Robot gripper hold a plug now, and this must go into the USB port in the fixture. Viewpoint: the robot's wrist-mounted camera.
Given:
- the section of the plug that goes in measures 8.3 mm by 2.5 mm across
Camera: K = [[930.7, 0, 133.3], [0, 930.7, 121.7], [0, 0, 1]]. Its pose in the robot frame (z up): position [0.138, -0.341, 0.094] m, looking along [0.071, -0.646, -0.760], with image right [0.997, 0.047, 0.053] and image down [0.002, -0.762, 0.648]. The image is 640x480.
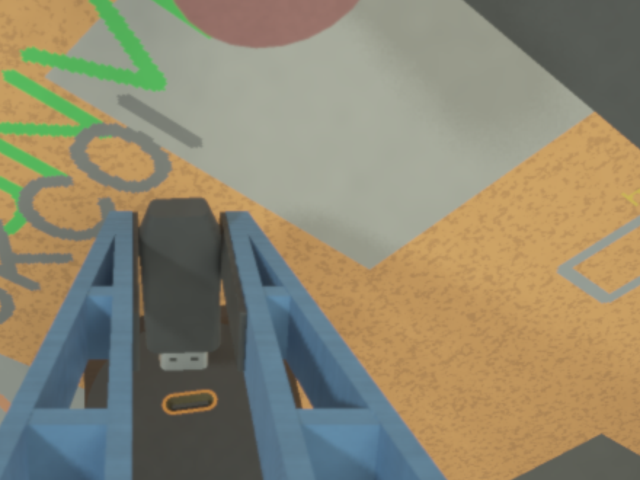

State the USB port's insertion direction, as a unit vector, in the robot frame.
[0.19, -0.98, 0.00]
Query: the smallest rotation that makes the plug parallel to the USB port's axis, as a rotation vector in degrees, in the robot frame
[-1, 0, 5]
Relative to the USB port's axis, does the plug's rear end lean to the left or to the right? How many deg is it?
5° right
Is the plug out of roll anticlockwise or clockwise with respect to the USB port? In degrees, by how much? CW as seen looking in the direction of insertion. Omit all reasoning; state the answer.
3° clockwise
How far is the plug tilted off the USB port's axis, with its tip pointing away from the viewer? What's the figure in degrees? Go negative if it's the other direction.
1
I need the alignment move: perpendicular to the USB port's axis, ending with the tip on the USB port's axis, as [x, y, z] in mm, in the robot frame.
[-0.3, -0.1, -0.5]
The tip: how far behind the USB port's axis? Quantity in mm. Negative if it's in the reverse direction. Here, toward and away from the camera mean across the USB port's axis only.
-0.5
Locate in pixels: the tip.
[183, 364]
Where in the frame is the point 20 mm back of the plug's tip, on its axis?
[181, 291]
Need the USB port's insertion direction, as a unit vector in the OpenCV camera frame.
[0.15, 0.75, 0.65]
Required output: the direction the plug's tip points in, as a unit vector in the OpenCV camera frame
[0.06, 0.75, 0.66]
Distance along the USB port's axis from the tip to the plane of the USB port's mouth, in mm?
12.6 mm
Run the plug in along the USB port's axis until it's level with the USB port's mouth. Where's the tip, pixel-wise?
[191, 404]
